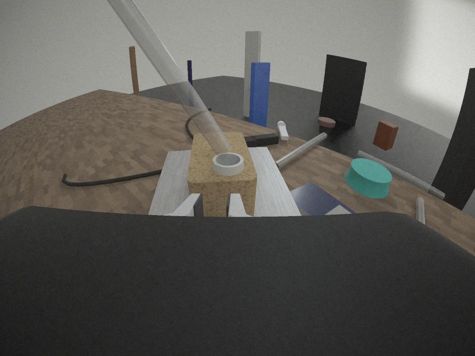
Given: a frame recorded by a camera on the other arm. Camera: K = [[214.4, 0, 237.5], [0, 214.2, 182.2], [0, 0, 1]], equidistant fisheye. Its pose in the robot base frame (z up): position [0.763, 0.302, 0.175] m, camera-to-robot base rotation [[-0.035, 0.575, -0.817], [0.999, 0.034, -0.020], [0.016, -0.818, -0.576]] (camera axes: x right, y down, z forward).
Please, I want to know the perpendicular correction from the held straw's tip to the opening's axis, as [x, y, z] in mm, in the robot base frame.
[1.9, 2.5, 0.0]

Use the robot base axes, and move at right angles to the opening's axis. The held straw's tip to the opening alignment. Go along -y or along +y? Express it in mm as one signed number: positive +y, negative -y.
3

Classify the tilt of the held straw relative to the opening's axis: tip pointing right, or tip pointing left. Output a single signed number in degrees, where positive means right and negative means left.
29

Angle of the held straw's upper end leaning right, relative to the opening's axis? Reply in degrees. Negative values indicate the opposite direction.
-29

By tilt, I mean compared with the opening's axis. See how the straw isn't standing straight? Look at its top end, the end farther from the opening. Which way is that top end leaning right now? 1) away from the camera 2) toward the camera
2

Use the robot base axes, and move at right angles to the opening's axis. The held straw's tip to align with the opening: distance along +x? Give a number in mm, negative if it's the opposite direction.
2

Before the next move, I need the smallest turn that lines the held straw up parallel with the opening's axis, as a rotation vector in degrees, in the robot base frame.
[-29, -7, 0]

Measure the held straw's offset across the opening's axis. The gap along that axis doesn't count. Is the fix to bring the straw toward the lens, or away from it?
Toward the lens, 2 mm.

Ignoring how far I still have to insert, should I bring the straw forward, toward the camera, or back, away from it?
I should bring it forward.

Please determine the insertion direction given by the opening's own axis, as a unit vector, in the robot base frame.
[0.00, 0.00, -1.00]

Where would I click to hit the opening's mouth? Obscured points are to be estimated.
[228, 159]

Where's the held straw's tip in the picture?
[224, 150]

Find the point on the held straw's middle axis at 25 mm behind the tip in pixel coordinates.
[202, 118]

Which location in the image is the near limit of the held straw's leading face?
[224, 155]

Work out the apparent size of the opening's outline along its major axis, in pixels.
25

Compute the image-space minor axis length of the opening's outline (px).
12

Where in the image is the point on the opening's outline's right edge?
[240, 159]

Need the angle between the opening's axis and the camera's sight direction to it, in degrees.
61

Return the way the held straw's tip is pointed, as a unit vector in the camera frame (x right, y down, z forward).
[0.47, 0.66, 0.58]

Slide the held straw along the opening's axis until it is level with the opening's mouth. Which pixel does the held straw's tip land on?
[224, 157]
